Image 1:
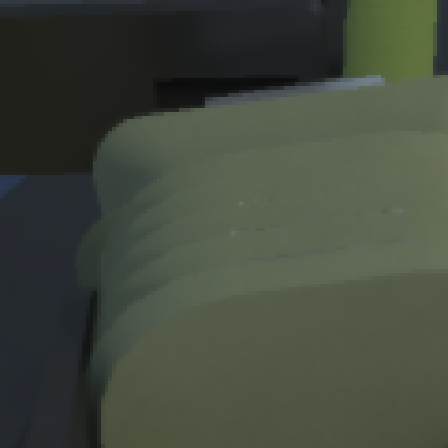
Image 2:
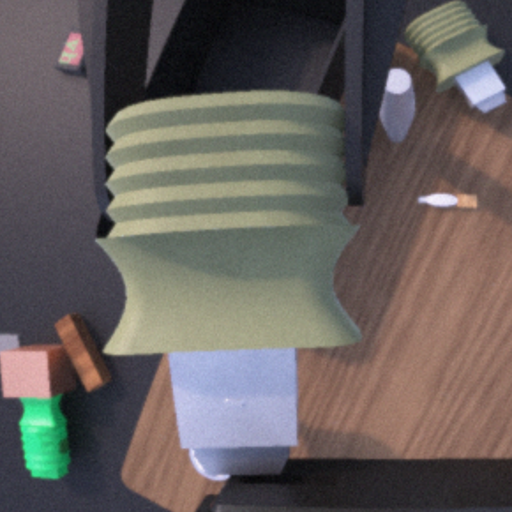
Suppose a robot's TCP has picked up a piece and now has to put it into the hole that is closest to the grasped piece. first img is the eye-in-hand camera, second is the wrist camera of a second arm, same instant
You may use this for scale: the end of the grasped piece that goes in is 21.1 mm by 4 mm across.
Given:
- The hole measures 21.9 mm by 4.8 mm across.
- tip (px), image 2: (244, 471)
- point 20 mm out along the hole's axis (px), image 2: (283, 392)
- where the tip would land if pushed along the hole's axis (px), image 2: (245, 479)
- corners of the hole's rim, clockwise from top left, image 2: (243, 474), (338, 476), (336, 485), (238, 483)
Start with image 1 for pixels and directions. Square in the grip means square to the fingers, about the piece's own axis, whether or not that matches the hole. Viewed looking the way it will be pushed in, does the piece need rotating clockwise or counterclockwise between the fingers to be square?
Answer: clockwise
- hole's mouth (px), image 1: (226, 92)
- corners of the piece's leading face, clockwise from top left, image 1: (236, 92), (347, 77), (349, 96), (239, 111)
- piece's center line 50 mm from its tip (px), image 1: (322, 278)
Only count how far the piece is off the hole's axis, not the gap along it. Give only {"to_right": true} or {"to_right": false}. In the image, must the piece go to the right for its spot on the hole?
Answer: {"to_right": false}
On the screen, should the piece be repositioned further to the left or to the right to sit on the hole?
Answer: It should be repositioned further to the left.
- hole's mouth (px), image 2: (288, 479)
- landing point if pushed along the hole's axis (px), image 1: (292, 90)
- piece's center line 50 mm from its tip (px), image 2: (229, 241)
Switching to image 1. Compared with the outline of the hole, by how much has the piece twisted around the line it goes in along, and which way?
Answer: Anticlockwise, 6.8°.
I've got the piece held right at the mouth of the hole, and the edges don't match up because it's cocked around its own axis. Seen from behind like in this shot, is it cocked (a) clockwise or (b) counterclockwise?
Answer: b
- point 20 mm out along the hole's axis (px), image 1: (228, 153)
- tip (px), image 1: (293, 94)
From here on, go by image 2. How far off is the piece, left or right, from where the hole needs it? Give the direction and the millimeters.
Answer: 9.7 mm left
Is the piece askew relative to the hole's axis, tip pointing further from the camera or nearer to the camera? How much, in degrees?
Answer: 0.0°
